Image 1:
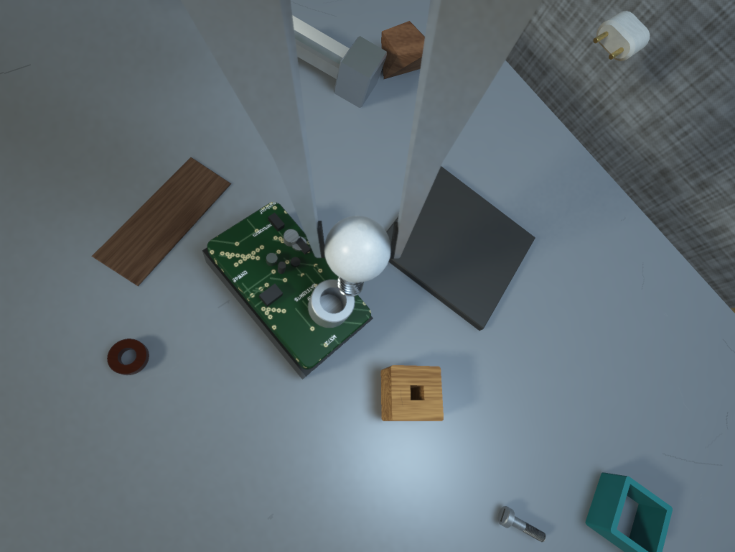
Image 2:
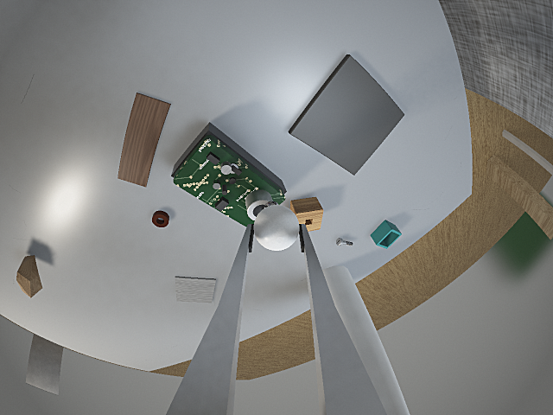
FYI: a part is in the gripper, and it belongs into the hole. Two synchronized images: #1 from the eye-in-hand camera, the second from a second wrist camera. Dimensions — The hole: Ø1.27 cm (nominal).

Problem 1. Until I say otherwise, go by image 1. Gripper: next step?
Tilt the part's back end 4 degrees to the right and 16 degrees toward the bottom of the picture, pivoting on its leading end. Move the part 6.7 mm to the left and 5.8 mm toward the bottom of the picture. Then guide it straight in.

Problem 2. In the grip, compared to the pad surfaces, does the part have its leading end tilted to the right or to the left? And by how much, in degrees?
left, 7 degrees
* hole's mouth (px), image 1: [333, 300]
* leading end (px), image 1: [349, 286]
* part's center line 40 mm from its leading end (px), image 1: [361, 229]
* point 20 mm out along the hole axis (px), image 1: [341, 287]
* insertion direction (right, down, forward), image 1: [-0.24, 0.32, 0.92]
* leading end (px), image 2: [271, 208]
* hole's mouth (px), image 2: [261, 211]
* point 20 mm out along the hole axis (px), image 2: [266, 230]
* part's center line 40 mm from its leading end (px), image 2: [279, 238]
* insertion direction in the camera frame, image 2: [-0.21, -0.64, 0.74]
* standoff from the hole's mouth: 5.0 mm
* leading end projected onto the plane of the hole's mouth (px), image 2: [270, 204]
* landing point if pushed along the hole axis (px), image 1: [347, 289]

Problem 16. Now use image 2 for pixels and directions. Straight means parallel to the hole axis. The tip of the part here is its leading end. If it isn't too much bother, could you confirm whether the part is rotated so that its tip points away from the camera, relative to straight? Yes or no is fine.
Yes

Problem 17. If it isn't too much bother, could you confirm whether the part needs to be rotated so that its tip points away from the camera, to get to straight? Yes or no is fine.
No
